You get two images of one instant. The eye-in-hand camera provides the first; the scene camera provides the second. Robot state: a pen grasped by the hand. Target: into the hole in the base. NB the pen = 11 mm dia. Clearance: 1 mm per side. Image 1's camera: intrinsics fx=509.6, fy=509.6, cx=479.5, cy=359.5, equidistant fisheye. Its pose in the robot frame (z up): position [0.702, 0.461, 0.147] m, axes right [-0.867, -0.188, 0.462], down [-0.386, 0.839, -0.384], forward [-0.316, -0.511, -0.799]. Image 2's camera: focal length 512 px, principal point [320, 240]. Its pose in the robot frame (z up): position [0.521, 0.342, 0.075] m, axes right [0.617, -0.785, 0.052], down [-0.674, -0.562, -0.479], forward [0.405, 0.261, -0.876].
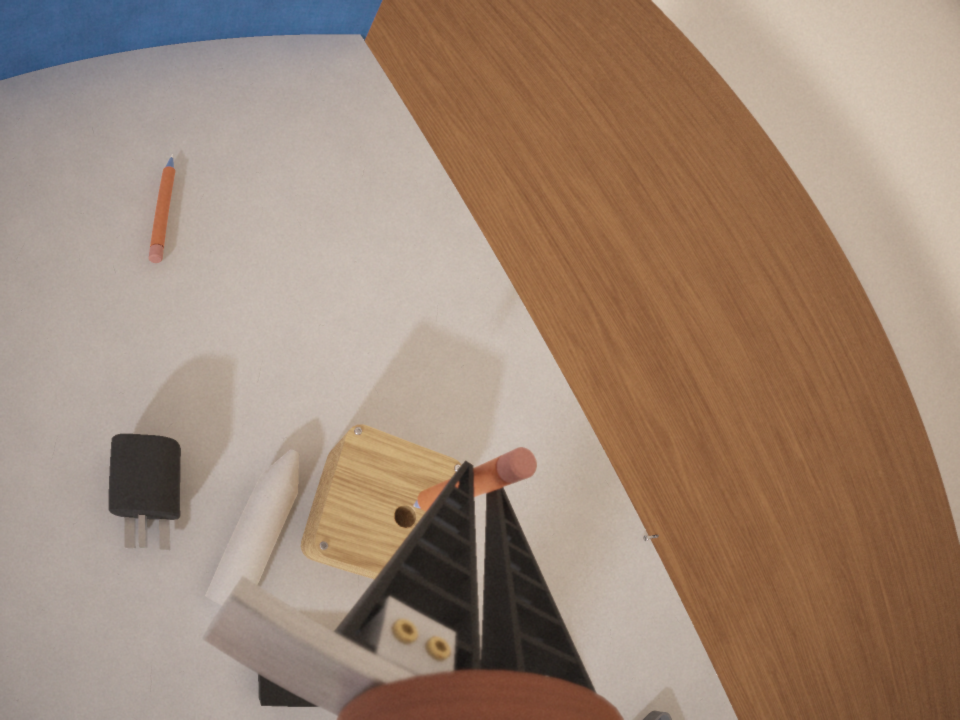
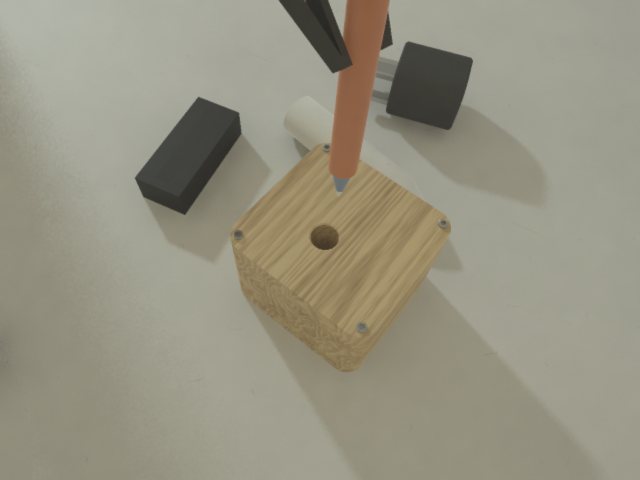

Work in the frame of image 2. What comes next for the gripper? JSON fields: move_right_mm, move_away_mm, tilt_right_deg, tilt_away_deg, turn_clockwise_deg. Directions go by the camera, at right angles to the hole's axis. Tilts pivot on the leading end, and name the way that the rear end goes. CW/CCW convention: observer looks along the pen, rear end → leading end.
{"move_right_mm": -3.5, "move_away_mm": -4.4, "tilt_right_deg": 0, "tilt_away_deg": 0, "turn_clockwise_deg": 0}
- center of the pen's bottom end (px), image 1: [414, 505]
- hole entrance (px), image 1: [405, 516]
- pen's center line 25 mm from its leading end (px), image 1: [432, 498]
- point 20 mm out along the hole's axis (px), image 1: [418, 512]
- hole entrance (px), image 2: [324, 236]
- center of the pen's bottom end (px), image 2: [338, 195]
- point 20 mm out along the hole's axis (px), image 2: [327, 213]
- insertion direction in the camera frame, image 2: [-0.05, 0.48, 0.88]
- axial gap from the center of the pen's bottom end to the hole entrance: 28.0 mm
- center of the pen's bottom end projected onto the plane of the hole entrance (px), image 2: [333, 229]
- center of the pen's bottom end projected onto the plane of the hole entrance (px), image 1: [396, 512]

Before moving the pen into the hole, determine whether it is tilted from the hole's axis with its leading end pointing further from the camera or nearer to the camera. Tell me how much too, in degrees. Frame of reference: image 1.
0.0 degrees

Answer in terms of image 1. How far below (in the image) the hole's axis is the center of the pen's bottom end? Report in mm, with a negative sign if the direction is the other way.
-3.9
